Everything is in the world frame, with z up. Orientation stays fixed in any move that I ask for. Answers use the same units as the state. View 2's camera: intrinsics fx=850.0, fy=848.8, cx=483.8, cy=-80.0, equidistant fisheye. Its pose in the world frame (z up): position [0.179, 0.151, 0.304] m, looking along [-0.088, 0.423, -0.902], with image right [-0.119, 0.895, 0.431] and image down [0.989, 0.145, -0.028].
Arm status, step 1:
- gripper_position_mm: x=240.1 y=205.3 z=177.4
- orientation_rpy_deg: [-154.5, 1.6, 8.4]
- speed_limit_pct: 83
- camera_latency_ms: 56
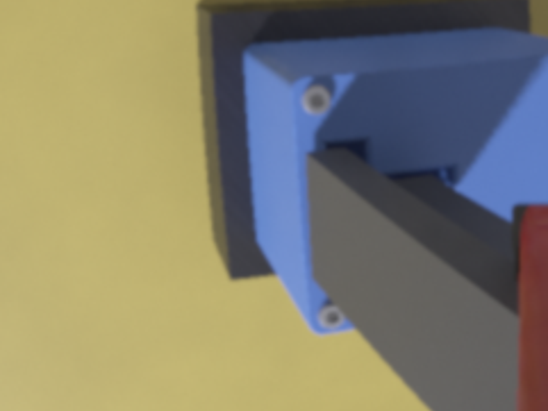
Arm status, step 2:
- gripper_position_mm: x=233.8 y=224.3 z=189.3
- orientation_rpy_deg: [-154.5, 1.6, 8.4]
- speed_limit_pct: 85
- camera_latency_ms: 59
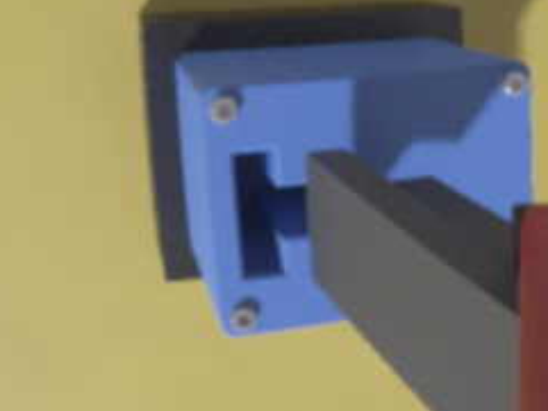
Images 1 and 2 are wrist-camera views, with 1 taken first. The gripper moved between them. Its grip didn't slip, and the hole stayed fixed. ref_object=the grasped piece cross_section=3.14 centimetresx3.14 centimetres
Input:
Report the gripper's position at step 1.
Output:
x=240.1 y=205.3 z=177.4
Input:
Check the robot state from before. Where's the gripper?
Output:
x=233.8 y=224.3 z=189.3
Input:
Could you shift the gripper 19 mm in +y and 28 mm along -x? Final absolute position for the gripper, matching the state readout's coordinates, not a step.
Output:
x=205.8 y=243.3 z=189.3
